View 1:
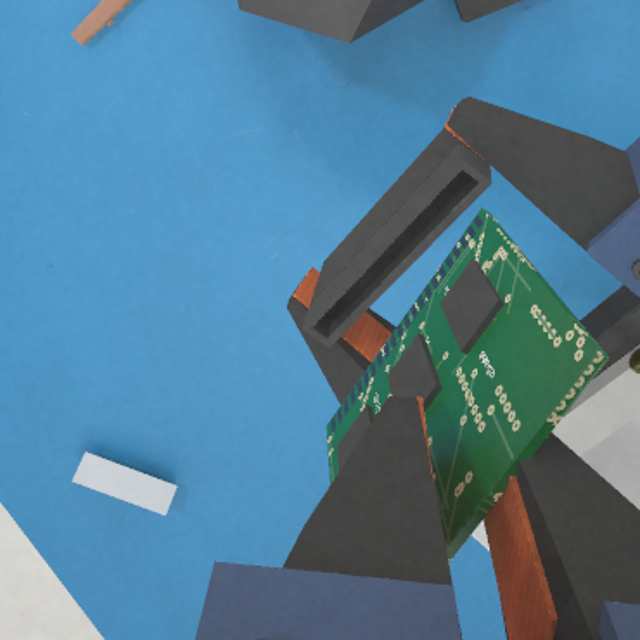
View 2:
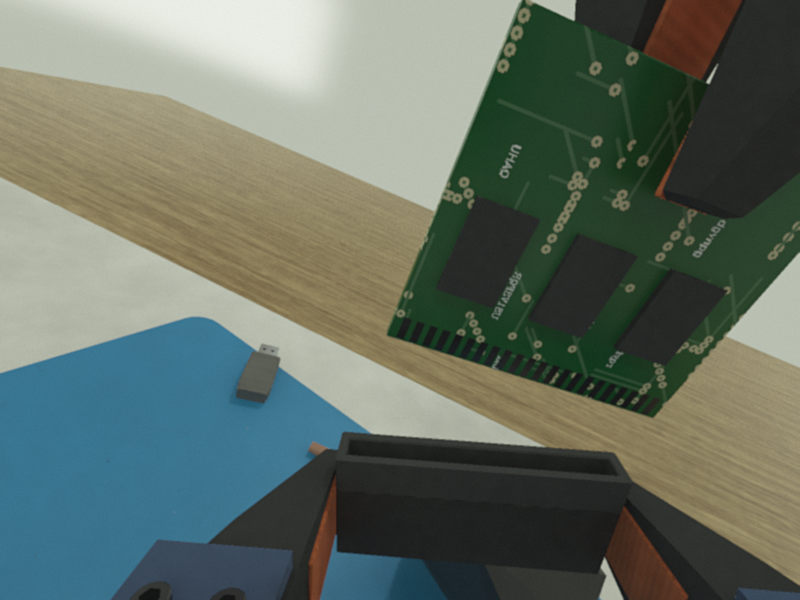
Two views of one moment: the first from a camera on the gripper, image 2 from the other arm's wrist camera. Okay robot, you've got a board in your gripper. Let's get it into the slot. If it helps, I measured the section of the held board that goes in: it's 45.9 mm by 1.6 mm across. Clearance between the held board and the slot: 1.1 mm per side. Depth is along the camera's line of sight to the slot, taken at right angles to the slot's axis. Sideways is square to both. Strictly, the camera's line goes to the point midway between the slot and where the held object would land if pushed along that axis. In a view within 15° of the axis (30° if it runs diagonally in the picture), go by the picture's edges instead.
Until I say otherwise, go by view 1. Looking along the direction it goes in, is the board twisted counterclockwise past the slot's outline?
Yes.

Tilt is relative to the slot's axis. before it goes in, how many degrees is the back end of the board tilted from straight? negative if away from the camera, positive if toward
+13°

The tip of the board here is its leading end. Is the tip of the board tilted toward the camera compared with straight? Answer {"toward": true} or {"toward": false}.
{"toward": false}

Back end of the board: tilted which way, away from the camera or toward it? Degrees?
Toward the camera, 13°

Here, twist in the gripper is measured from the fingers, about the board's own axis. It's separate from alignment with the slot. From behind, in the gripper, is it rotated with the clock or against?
with

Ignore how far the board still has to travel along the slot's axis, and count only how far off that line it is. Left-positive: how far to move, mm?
4 mm

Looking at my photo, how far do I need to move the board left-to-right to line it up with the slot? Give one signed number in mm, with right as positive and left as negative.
-4 mm

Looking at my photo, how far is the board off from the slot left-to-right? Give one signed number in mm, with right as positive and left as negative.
+4 mm

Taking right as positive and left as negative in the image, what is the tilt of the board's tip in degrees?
-12°

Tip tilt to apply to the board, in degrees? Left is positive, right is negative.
-12°

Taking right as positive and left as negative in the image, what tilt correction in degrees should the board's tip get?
12°

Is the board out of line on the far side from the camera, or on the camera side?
On the camera side, 2 mm.

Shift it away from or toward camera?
Away

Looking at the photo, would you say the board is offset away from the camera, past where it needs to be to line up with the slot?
No
